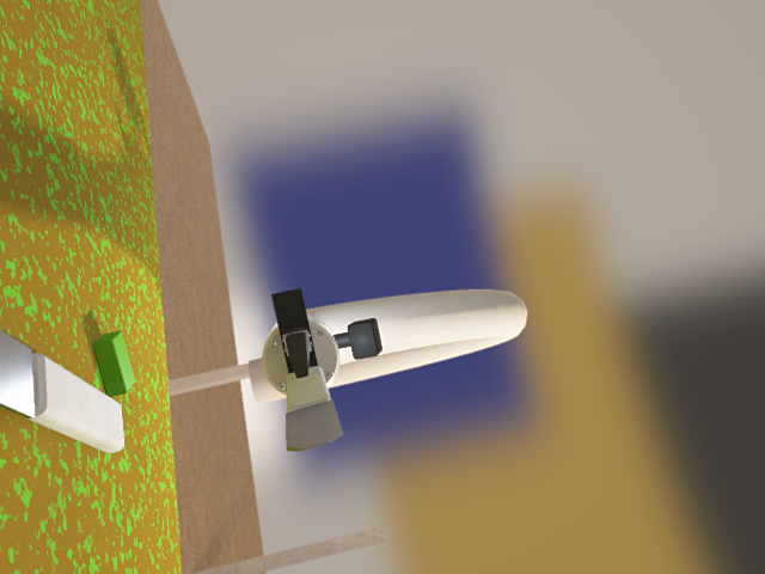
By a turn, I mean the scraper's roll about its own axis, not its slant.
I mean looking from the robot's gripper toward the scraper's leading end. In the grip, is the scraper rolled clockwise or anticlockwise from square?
Clockwise
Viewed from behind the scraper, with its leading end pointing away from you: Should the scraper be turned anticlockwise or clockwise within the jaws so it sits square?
Anticlockwise
